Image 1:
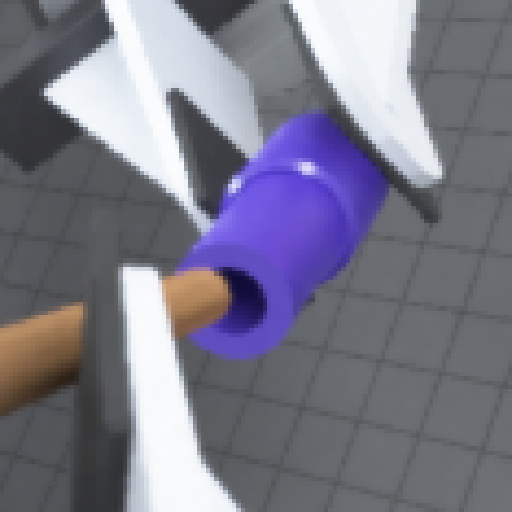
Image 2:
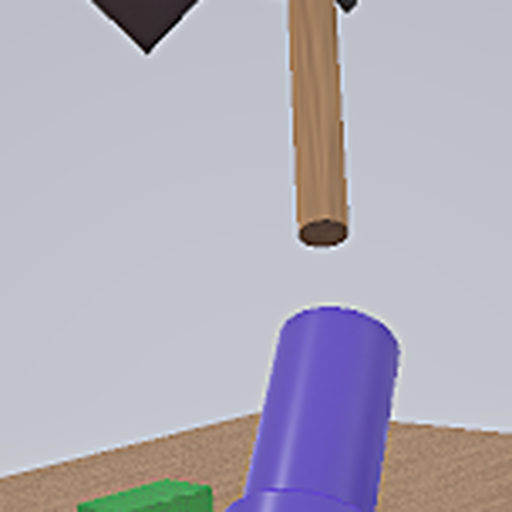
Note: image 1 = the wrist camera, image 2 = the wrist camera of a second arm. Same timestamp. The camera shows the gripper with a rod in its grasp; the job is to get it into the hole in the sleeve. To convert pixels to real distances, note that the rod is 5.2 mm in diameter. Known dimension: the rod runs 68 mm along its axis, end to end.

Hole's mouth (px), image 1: [231, 301]
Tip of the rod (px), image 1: [200, 297]
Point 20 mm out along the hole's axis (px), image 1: [167, 387]
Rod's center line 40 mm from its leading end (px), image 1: [50, 353]
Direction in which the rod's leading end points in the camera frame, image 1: [0.39, -0.06, 0.92]
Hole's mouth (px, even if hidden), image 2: [339, 347]
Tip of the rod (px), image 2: [323, 233]
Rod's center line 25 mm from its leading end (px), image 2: [313, 30]
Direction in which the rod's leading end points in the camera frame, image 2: [0.04, 0.95, -0.32]
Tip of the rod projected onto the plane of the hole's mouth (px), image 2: [305, 319]
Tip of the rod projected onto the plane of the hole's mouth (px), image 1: [235, 253]
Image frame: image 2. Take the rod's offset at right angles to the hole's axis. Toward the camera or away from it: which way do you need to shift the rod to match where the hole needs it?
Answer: Away
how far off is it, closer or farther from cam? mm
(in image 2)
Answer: closer, 3.3 mm
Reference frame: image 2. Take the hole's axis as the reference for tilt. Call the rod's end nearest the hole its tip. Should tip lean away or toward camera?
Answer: toward
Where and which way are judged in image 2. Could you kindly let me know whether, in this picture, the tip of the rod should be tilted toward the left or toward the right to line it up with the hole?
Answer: The tip should be tilted toward the left.
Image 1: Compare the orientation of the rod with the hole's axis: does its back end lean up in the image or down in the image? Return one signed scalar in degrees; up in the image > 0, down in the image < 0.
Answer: 17
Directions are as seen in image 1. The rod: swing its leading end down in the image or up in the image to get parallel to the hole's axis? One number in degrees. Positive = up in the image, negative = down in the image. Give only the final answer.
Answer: 17
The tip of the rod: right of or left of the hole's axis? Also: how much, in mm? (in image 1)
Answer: Right, 0.1 mm
